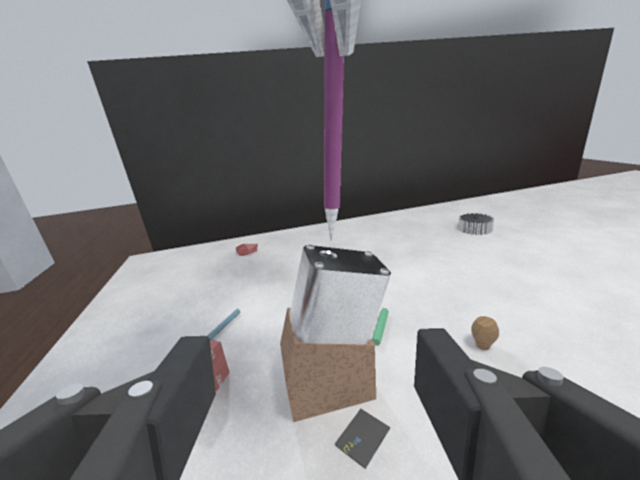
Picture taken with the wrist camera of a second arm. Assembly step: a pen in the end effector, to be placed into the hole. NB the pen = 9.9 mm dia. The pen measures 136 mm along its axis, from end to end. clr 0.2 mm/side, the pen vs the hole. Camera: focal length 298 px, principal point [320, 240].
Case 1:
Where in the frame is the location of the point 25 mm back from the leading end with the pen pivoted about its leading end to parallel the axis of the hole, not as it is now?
[339, 204]
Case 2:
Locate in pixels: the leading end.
[331, 240]
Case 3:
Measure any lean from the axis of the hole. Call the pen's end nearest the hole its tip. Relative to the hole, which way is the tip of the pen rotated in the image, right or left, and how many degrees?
Right, 11 degrees
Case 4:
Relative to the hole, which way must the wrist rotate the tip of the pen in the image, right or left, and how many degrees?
Left, 11 degrees
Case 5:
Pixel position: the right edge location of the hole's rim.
[335, 256]
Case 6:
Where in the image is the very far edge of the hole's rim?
[328, 252]
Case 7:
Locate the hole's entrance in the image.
[328, 254]
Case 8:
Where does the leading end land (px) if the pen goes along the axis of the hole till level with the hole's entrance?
[327, 254]
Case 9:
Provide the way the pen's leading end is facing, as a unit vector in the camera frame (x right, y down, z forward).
[0.00, 0.91, 0.42]
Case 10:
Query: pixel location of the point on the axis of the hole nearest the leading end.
[331, 240]
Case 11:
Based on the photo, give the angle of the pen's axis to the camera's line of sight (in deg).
65°
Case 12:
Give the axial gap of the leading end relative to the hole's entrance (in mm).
10.2 mm
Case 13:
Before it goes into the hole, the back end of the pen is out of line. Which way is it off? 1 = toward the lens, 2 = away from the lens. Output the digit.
1
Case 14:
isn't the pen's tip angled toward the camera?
no
